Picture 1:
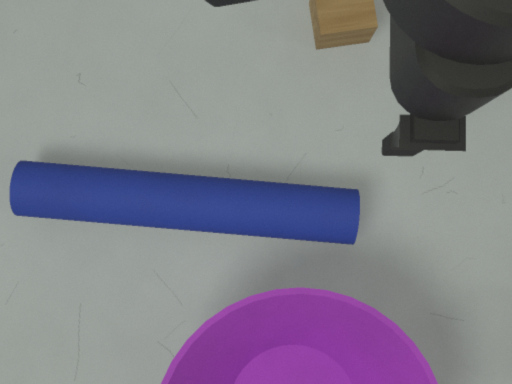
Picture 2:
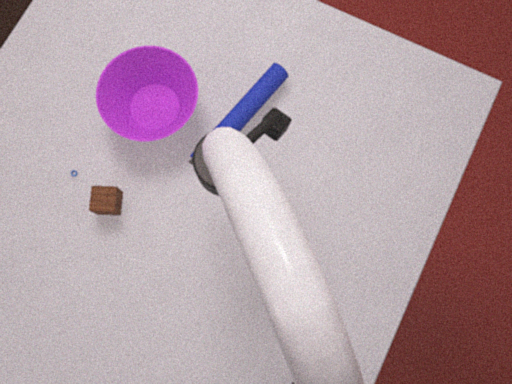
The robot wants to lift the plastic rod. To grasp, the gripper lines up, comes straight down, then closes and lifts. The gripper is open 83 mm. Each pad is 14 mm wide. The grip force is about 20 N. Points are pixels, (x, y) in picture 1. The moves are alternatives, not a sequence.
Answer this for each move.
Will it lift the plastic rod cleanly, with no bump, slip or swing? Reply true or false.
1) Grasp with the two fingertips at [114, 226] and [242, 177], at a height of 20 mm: false
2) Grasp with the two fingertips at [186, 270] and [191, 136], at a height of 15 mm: true
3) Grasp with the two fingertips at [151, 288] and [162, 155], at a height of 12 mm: true
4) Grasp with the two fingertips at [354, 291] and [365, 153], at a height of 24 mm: false
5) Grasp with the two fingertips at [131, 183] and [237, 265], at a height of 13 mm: false
